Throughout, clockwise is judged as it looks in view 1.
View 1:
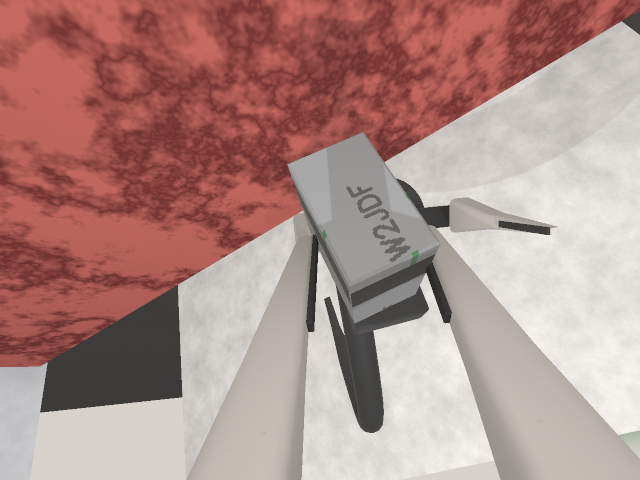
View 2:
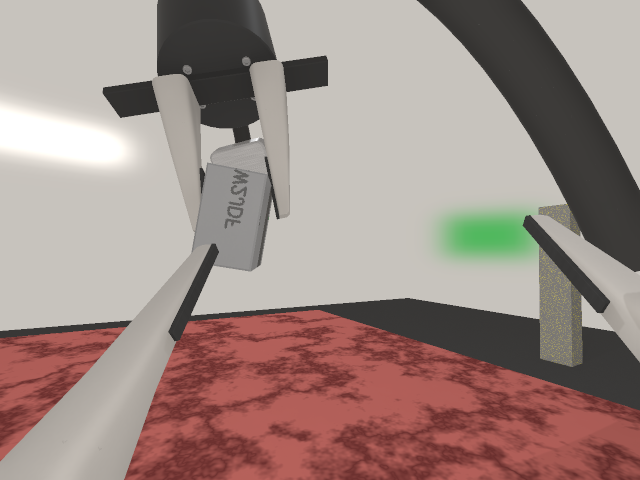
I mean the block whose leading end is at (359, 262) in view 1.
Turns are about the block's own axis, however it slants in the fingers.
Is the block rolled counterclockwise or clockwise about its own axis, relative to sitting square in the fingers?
counterclockwise
